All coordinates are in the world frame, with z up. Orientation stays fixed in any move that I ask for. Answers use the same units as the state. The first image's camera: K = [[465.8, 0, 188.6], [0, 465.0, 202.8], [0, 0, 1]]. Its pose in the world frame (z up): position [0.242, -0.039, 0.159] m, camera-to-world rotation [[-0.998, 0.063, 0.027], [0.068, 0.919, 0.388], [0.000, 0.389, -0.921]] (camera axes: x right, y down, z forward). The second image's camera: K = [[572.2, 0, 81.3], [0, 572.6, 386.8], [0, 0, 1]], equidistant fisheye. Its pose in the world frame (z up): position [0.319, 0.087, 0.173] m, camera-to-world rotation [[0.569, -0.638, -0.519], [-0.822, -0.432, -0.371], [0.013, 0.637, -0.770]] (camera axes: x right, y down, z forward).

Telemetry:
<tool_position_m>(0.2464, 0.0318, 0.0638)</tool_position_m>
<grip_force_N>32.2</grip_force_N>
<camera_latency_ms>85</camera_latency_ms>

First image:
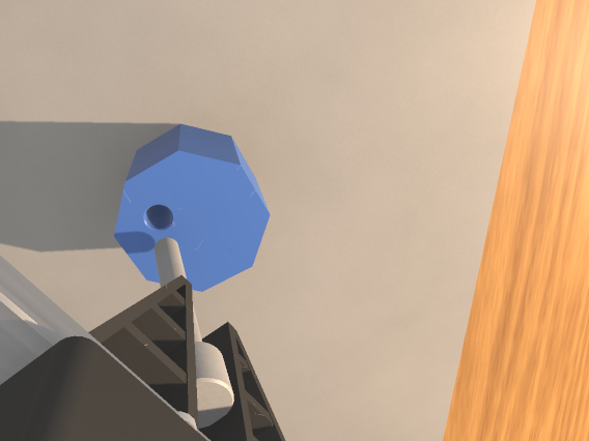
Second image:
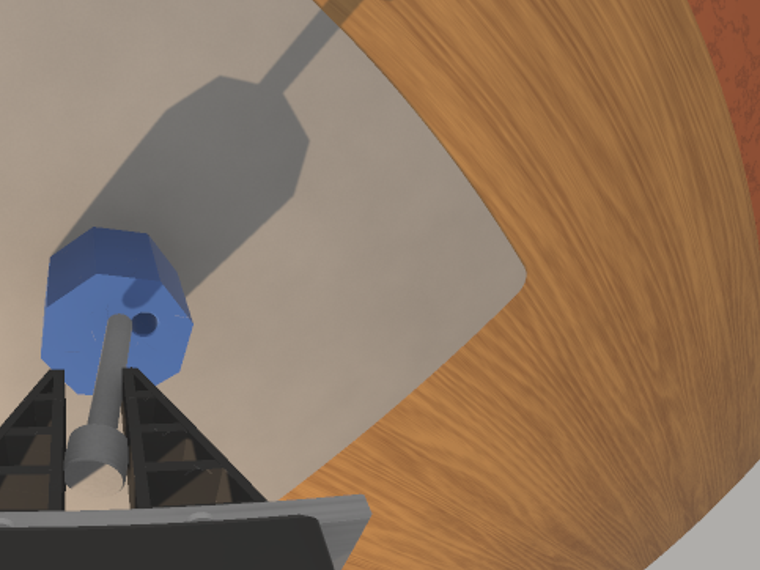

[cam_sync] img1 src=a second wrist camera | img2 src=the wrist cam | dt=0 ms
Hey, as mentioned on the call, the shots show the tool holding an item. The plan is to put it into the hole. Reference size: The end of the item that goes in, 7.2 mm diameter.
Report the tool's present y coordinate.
0.0318 m
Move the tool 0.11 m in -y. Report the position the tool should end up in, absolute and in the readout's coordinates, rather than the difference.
(0.2464, -0.0782, 0.0638)
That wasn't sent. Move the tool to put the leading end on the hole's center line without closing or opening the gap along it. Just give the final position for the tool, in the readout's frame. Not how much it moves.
(0.2483, 0.0237, 0.0638)
